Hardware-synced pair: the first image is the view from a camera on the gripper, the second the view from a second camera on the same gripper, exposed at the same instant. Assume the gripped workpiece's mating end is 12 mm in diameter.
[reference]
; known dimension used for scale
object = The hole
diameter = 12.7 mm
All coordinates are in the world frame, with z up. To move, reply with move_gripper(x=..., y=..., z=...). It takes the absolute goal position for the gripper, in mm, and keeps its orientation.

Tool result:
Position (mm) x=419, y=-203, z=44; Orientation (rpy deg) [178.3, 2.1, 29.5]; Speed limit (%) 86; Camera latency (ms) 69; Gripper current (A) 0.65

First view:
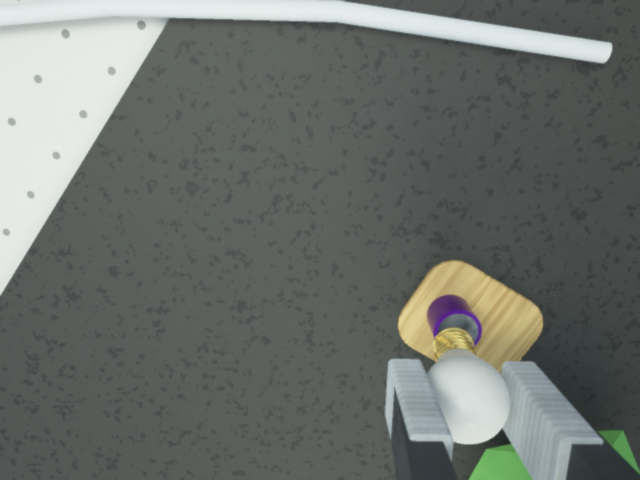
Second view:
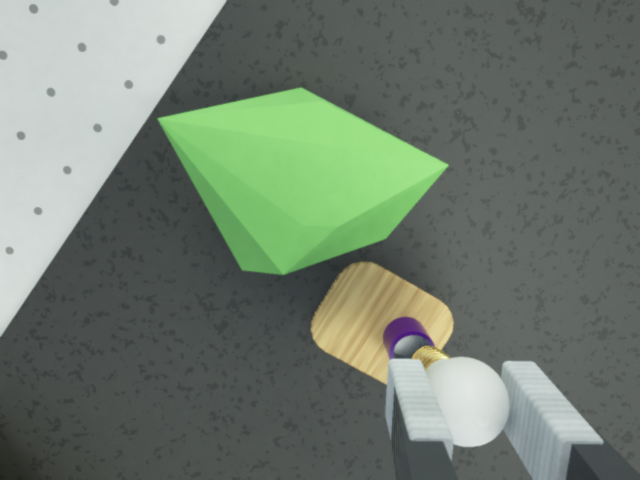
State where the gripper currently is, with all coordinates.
x=419, y=-203, z=44

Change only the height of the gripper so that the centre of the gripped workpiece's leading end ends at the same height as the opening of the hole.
move_gripper(x=419, y=-203, z=37)

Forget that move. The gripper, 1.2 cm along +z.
move_gripper(x=419, y=-203, z=56)
